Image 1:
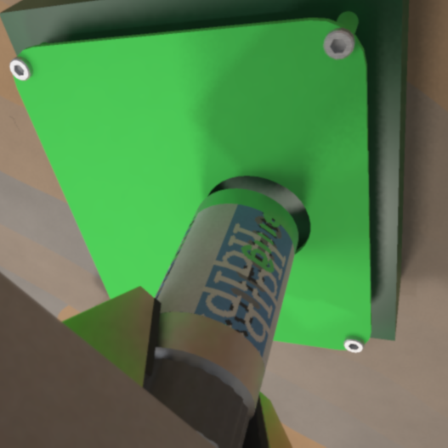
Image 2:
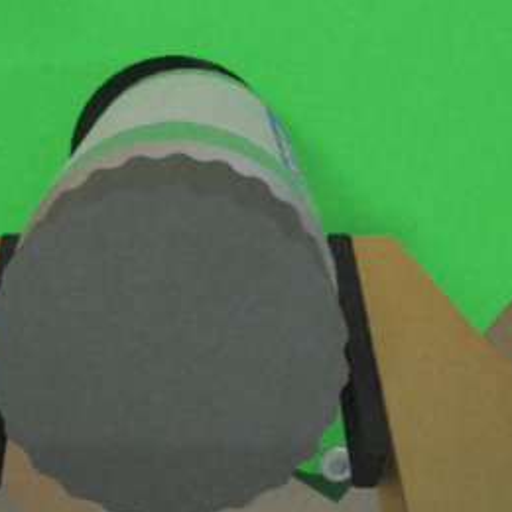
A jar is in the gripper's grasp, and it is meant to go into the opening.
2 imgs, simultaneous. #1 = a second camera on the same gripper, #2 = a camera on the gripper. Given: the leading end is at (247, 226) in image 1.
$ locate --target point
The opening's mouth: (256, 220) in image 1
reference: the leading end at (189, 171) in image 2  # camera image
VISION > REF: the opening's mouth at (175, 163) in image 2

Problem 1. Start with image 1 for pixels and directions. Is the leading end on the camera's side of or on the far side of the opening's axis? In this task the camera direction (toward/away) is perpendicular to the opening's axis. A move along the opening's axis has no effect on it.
Camera's side

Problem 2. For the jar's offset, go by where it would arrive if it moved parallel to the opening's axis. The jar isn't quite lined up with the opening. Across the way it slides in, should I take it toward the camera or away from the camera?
away

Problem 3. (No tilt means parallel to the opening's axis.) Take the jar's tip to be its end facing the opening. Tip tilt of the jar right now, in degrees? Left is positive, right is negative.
+2°

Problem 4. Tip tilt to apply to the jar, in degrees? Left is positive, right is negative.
-2°

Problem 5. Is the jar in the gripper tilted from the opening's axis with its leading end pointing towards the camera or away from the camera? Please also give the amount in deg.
Towards, 1°
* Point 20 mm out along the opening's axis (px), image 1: (237, 265)
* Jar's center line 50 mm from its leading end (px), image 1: (195, 368)
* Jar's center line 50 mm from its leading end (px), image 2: (175, 281)
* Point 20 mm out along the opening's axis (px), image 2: (175, 194)
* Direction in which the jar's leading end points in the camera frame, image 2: [0.03, -0.34, 0.94]
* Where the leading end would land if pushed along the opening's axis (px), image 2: (189, 164)
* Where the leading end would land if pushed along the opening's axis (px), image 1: (251, 215)
